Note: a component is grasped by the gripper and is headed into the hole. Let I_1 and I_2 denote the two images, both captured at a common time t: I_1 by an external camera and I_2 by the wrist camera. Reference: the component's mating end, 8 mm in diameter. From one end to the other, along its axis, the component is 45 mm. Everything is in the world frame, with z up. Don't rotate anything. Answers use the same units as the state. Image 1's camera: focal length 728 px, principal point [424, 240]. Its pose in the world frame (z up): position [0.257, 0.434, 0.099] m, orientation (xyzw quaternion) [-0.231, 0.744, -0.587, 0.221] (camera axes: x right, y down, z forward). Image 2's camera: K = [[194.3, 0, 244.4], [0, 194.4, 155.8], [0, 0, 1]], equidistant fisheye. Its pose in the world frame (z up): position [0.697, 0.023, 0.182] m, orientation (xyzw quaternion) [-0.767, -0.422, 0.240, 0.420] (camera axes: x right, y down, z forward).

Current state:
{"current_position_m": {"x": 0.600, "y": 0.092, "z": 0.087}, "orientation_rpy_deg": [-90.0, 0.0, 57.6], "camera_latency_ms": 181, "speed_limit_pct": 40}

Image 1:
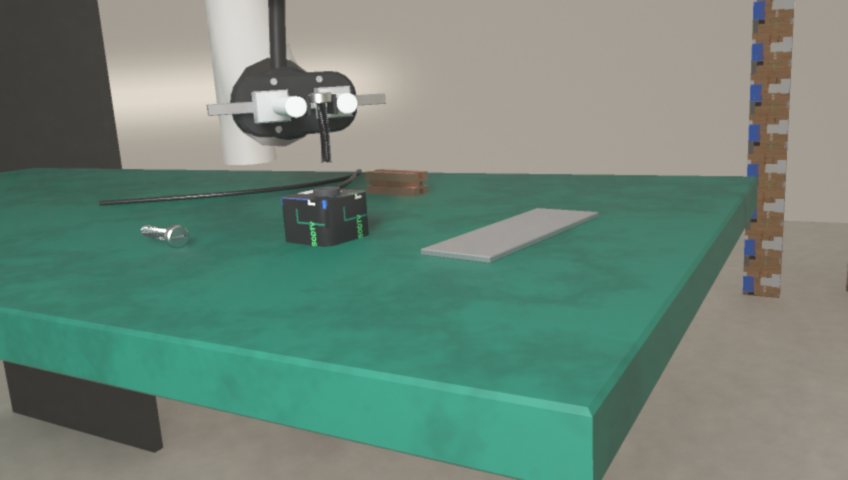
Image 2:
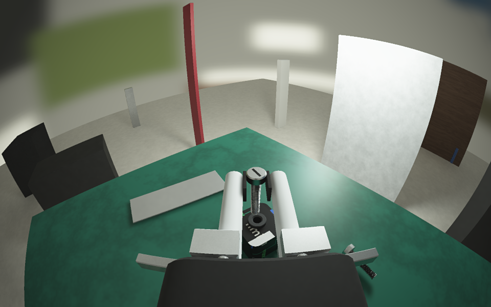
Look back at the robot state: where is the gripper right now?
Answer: {"x": 0.600, "y": 0.092, "z": 0.087}
